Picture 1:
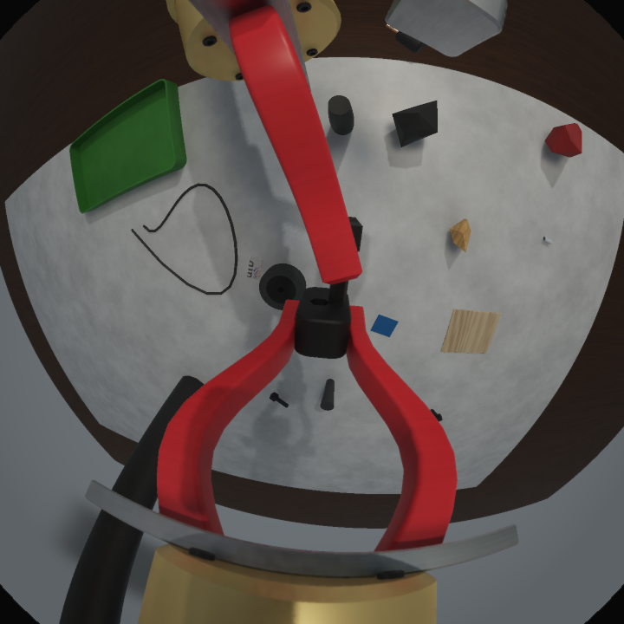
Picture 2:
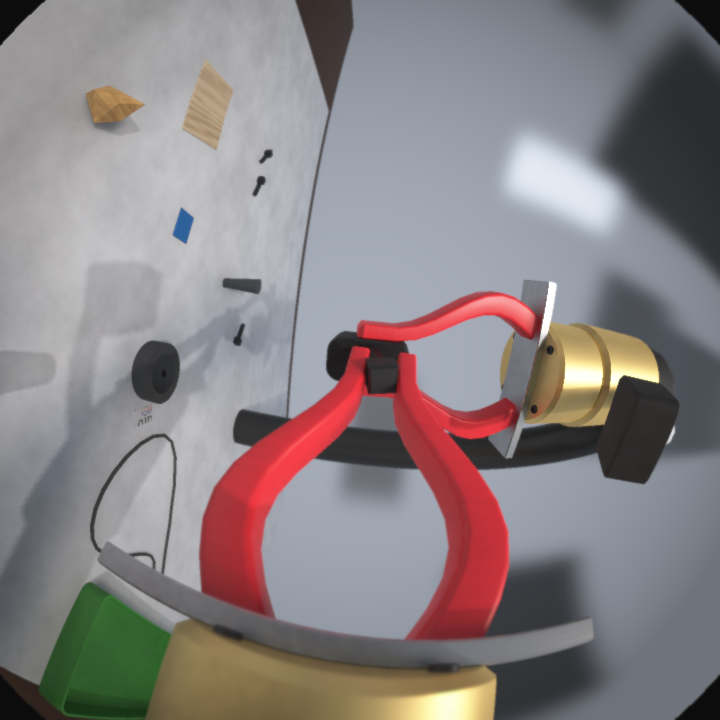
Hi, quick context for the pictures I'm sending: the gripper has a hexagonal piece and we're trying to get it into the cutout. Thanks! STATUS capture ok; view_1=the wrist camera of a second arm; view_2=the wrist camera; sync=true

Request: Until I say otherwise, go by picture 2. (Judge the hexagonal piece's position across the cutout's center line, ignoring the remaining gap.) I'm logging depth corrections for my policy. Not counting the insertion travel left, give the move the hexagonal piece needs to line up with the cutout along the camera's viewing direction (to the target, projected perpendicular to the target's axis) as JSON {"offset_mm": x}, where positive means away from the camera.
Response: {"offset_mm": 7.3}
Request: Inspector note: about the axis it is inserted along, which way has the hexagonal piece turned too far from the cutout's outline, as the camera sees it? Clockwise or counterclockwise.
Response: counterclockwise
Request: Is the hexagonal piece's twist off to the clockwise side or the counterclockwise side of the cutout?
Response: counterclockwise
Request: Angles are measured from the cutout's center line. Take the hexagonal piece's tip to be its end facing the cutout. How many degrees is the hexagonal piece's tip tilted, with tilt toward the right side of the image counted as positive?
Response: -10°
